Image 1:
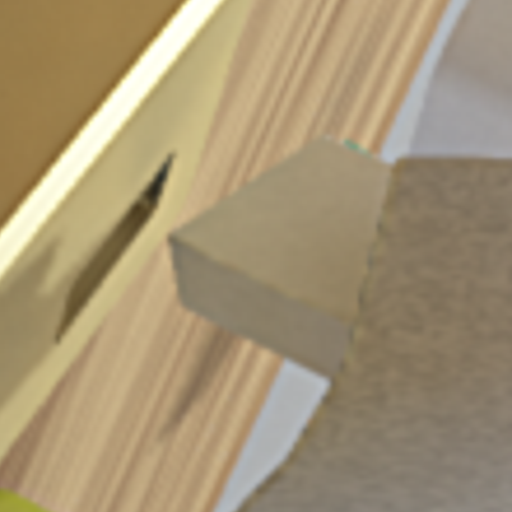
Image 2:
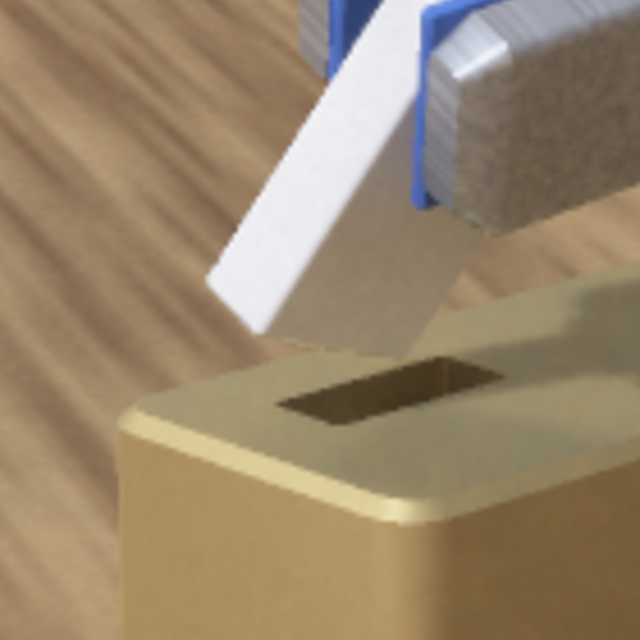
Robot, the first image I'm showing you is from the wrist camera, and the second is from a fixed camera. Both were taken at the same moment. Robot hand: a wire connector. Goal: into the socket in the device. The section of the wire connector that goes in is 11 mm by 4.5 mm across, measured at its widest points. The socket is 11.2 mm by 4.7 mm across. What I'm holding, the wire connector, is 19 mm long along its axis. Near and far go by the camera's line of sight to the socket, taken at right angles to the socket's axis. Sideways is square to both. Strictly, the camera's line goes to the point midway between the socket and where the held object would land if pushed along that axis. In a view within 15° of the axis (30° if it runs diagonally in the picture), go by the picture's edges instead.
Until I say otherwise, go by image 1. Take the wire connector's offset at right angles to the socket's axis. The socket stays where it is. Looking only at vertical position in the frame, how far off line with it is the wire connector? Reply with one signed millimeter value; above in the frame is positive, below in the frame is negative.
+4.3 mm
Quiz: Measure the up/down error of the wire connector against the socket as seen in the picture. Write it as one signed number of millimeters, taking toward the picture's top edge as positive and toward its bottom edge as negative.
+4.3 mm
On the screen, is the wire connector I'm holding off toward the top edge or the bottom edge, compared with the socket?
top
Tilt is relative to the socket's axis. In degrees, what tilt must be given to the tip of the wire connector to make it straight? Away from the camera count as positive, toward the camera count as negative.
-31°
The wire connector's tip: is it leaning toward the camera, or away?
away
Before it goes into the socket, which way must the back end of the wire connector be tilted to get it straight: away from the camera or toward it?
The back end must be tilted 31° away from the camera.
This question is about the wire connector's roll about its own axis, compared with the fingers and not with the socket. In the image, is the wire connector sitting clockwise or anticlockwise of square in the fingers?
anticlockwise
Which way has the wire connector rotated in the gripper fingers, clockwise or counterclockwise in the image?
Counterclockwise
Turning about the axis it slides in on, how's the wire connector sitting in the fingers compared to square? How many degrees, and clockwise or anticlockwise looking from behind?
5 degrees anticlockwise
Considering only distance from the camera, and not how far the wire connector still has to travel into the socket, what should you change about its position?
Move it closer to the camera
